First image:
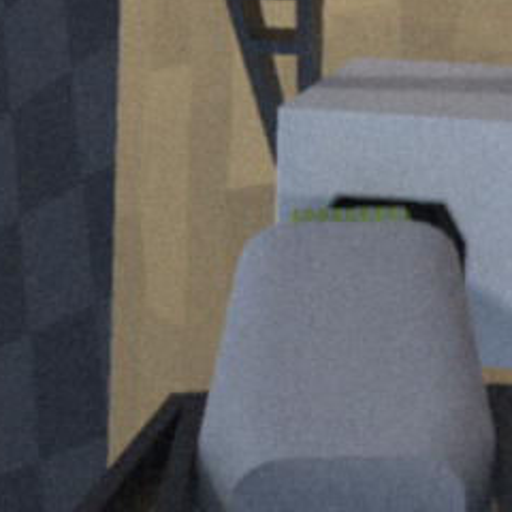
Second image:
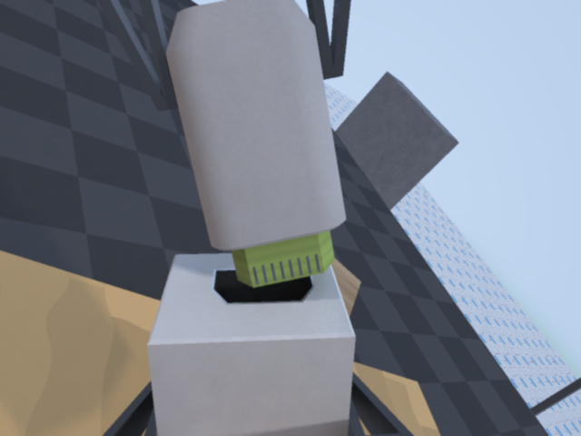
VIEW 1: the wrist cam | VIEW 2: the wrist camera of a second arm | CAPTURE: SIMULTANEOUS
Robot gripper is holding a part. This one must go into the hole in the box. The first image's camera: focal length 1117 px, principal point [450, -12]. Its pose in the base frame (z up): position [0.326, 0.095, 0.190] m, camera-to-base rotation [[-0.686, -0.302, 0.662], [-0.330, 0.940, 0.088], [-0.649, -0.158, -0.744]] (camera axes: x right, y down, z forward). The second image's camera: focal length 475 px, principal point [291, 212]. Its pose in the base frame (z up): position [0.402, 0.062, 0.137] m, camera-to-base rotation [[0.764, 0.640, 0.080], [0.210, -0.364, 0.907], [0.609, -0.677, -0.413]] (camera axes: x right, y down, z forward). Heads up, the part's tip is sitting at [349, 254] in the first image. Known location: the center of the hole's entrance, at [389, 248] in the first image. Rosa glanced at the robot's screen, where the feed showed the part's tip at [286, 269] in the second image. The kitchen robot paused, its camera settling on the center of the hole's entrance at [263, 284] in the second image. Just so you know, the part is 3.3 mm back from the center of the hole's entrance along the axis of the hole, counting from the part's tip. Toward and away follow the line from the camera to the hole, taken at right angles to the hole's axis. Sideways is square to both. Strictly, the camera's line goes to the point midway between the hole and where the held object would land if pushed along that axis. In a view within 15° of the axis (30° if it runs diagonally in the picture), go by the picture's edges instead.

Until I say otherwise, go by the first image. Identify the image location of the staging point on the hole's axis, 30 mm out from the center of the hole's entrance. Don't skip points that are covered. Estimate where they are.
[343, 335]
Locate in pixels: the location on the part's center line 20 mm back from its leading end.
[348, 339]
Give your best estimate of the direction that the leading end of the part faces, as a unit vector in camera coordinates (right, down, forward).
[-0.09, -0.22, 0.97]
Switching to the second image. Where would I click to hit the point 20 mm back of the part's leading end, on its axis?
[266, 169]
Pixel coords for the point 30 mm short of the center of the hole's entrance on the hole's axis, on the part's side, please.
[262, 135]
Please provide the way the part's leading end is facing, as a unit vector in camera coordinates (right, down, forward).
[0.18, 0.95, 0.24]
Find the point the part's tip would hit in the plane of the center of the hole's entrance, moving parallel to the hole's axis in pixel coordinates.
[286, 283]
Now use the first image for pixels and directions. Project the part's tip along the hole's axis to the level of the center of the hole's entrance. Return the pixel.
[354, 246]
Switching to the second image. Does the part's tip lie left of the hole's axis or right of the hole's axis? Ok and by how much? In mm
right, 4 mm
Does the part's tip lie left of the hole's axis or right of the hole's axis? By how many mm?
right, 4 mm
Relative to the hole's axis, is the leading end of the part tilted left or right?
right
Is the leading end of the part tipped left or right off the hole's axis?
right
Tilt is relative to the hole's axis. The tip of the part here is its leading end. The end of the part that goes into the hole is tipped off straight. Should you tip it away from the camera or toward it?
away
